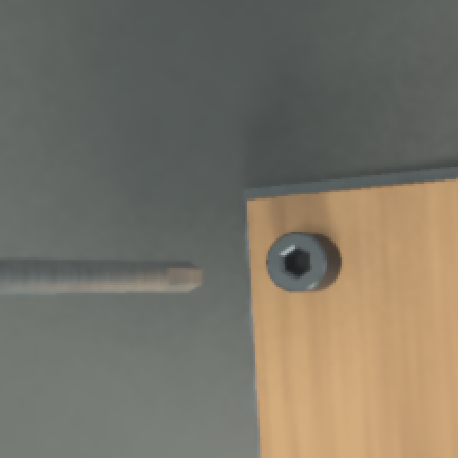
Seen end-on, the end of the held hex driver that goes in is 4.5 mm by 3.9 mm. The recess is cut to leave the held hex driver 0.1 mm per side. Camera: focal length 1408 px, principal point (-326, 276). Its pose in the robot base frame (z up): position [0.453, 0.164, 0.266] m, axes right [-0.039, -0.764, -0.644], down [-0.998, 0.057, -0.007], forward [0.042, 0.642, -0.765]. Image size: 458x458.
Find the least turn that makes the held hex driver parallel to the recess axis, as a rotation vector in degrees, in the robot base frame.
[0, 0, 0]
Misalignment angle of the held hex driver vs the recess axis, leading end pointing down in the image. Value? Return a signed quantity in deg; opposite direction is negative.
0
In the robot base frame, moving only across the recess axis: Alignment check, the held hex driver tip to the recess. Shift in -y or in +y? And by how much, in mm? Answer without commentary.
+y, 4 mm
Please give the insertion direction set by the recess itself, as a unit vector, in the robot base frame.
[0.00, -0.13, -0.99]
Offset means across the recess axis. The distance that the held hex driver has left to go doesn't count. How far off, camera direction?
4 mm too close to the camera.
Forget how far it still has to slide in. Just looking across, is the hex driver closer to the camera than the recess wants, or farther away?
closer
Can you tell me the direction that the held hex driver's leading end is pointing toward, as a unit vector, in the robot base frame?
[0.00, -0.13, -0.99]
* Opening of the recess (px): (295, 262)
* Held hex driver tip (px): (189, 276)
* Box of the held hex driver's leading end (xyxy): [176, 261, 202, 290]
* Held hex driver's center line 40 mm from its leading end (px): (33, 276)
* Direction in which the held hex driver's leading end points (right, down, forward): [0.74, 0.00, 0.67]
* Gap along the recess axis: 45 mm
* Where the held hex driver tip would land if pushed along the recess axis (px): (321, 276)
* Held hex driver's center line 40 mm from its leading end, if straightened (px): (33, 276)
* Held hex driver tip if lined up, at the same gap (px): (161, 260)
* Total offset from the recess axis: 5 mm
